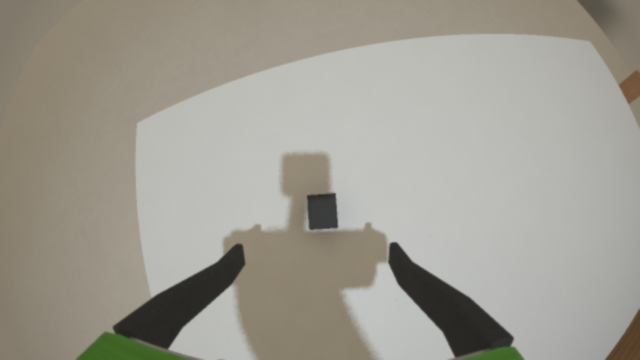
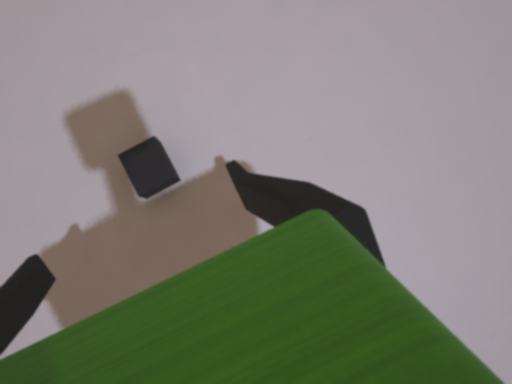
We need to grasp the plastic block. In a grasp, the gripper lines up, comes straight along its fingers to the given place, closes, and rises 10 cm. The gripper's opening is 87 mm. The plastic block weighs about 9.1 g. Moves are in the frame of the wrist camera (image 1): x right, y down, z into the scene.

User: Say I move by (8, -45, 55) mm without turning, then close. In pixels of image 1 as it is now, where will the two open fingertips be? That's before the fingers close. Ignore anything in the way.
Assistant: (272, 180) and (381, 177)

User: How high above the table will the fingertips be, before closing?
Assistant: 24 mm

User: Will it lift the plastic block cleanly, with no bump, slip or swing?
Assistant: No
